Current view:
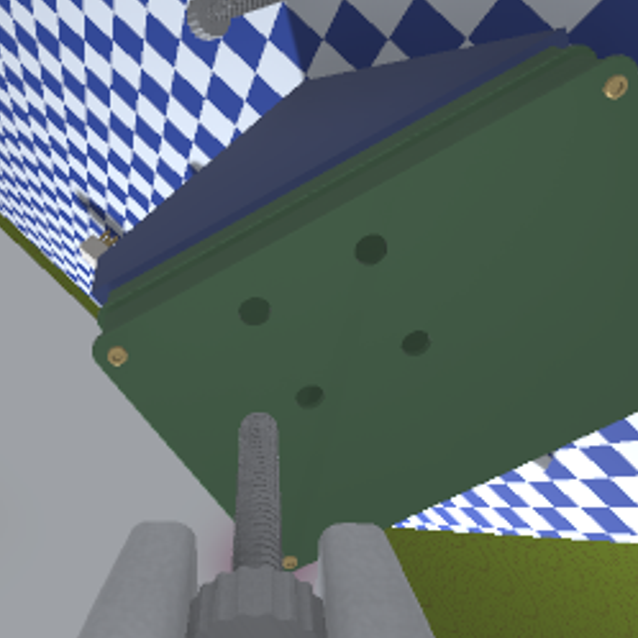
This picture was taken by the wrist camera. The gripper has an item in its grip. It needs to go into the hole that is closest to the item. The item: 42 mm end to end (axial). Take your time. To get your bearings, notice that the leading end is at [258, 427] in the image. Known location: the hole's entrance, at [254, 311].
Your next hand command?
Tilt the item's tail end 6° right and 9° farther from the camera, pivoting on its leading end. Move the item 0.40 cm right and 0.60 cm farther from the camera. Then guide it straight in.
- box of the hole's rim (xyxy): [238, 297, 271, 325]
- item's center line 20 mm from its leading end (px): [257, 512]
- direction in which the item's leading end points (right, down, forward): [0.00, -0.38, 0.92]
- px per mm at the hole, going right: 4.5
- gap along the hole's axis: 4.44 cm
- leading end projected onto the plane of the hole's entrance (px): [232, 292]
